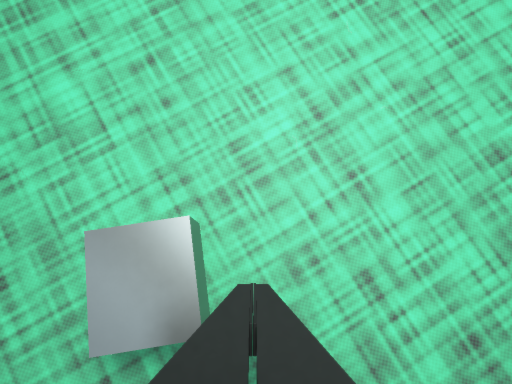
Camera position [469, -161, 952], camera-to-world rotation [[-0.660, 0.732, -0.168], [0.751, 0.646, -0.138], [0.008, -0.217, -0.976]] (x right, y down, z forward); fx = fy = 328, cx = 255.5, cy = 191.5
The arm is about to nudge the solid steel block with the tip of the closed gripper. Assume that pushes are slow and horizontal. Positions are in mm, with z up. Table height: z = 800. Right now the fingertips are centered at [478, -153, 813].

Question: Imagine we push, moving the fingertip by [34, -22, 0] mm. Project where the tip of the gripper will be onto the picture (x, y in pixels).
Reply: [153, 325]

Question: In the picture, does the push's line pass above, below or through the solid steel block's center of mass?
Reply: Below it

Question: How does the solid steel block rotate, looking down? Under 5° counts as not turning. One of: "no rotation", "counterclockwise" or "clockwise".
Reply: clockwise

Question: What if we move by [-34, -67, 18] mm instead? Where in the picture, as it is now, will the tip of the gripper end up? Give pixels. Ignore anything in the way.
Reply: [183, 114]
